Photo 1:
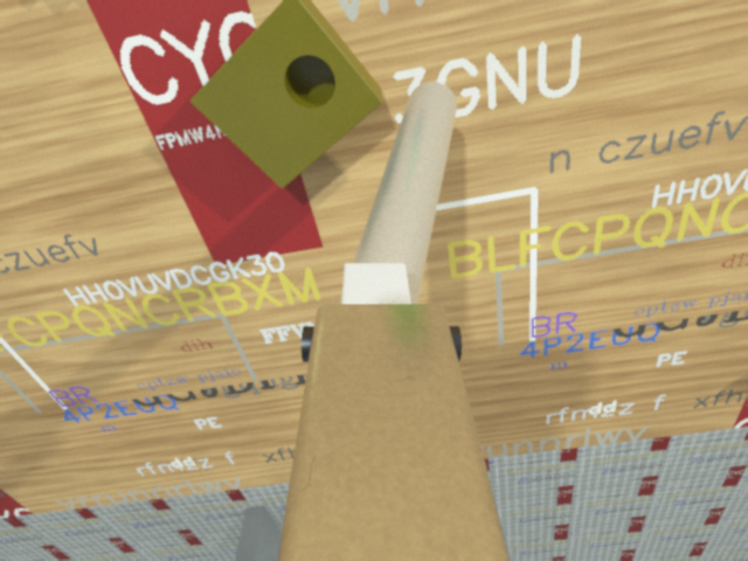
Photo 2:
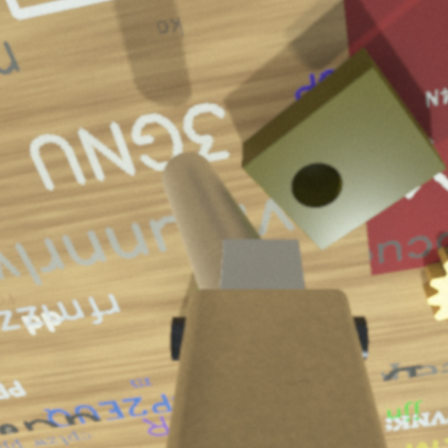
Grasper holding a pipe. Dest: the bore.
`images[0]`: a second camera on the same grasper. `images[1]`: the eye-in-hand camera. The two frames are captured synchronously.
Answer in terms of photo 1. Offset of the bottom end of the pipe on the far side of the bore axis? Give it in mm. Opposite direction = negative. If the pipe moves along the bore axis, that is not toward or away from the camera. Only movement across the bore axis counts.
+8
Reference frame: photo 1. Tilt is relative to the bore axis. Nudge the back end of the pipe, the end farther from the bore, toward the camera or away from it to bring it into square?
Toward the camera
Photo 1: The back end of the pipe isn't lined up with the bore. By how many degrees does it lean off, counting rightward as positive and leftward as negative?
-14°
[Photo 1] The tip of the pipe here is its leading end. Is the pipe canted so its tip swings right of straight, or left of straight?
Right
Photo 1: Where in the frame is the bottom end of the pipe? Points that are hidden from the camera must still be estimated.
(432, 105)
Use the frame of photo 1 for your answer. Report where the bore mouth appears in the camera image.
(310, 82)
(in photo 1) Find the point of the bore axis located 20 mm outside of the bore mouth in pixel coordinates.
(304, 99)
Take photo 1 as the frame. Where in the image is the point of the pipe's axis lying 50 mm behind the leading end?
(407, 195)
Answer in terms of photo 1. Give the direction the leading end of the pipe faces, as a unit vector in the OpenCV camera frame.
[0.22, -0.74, 0.63]
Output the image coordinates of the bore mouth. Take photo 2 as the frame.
(316, 186)
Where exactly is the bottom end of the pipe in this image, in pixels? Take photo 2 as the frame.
(188, 177)
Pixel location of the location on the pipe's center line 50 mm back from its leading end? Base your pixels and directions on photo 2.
(216, 232)
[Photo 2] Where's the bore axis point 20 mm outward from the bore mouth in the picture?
(322, 218)
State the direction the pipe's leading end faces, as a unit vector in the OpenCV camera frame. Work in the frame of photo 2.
[-0.25, -0.40, 0.88]
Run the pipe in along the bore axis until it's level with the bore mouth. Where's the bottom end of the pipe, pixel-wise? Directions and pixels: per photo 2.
(190, 169)
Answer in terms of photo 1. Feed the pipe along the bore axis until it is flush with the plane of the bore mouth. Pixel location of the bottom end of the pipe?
(430, 101)
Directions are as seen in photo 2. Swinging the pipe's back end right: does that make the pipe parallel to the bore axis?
no
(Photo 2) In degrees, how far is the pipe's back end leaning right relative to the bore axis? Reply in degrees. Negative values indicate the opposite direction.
+13
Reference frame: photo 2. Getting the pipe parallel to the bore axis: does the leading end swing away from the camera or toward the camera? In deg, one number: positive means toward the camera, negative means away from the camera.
+13
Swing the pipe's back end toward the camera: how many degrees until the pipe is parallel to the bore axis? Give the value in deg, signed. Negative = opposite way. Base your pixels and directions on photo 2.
-13
